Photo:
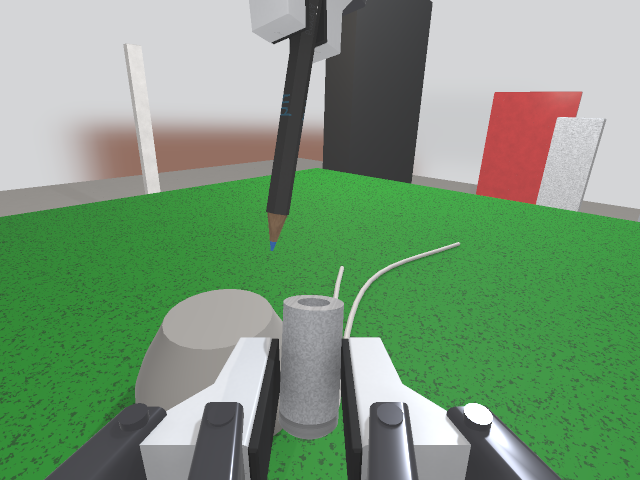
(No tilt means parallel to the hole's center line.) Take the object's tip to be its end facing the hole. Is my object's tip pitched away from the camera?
Yes.
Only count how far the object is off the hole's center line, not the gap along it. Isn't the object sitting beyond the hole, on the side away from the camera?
Yes
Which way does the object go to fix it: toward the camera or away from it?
Toward the camera, 28.2 mm.
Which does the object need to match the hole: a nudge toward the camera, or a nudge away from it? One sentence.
It needs a nudge toward the camera.
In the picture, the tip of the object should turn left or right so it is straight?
right
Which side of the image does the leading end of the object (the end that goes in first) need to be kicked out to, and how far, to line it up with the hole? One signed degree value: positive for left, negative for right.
-6°
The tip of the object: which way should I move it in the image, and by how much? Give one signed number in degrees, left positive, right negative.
-6°
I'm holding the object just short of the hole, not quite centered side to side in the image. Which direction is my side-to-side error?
Leftward.
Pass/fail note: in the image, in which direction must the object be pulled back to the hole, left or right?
Right
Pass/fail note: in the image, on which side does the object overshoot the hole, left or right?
Left
